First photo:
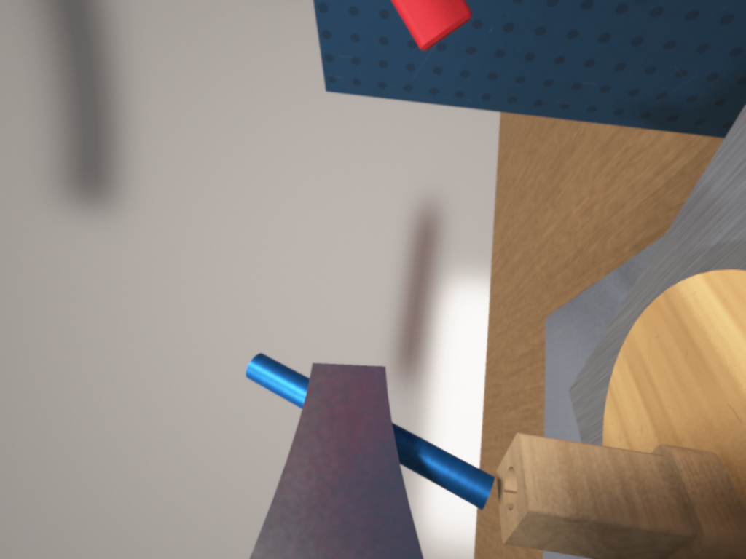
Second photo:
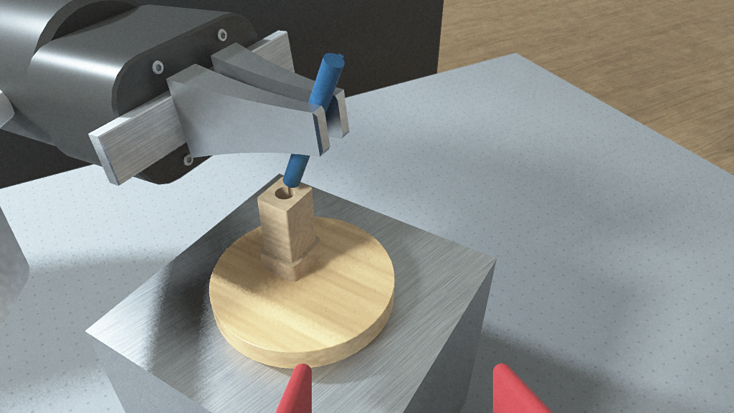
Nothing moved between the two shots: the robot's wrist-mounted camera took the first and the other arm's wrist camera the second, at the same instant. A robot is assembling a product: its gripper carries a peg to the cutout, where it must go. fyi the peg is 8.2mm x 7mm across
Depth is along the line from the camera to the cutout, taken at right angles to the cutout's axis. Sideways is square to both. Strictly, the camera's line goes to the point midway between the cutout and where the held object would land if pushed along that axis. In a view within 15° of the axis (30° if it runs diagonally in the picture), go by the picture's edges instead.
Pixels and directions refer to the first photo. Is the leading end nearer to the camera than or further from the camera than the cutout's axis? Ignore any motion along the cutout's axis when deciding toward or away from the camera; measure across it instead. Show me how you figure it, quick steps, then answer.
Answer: The first photo: leading end at (488, 493), cutout at (510, 487)
The second photo: leading end at (291, 181), cutout at (284, 193)
Let g be the gap along the axis, d the offset away from the first photo's camera, and s the offset downward in the first photo
s ≈ 1.7 mm
In the first photo it looks 4.3 mm out along the axis: 0.96 g + 0.28 d = 4.3
In the second photo it looks 3.1 mm across the axis (right is positive): 0.92 d - 0.39 s = 3.1
Solving: g = 3.3 mm, d = 4.1 mm
So: further
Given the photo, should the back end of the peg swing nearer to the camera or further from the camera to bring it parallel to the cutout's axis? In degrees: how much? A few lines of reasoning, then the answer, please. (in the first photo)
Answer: If it were straight, the peg would be seen about 76° from end-on
It's seen about 86° from end-on
Its back end leans 86 - 76 = 10° further from the camera, so its leading end points nearer to the camera
So: 10° nearer
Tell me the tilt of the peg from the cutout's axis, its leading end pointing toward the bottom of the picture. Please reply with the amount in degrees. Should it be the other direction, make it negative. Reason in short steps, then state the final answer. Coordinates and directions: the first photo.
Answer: Leading end at (488, 493)
50 mm back along its center line: (292, 386)
If it were straight, that would be at (253, 455)
The difference has a component of 76.8 px toward the top of the picture
At about 4.62 px/mm, that's 76.8 / 4.62 = 16.6 mm
Its back end leans asin(16.6 / 50) = 19° that way, so its leading end points toward the bottom of the picture
So: 19
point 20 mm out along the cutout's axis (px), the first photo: (411, 471)
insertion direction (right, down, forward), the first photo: [0.99, 0.14, -0.05]
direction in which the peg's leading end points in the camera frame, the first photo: [0.87, 0.36, -0.33]
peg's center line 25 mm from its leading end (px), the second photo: (306, 138)
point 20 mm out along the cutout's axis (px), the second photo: (280, 151)
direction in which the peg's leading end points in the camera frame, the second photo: [-0.32, 0.59, 0.74]
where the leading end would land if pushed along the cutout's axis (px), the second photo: (292, 187)
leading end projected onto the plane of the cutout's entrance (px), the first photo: (504, 495)
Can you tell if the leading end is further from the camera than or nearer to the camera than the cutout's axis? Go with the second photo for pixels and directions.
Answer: further
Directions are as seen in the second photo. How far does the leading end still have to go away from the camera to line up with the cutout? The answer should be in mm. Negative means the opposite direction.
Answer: -3.1
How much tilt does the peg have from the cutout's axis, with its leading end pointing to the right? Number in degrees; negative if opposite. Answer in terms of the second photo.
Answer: -16
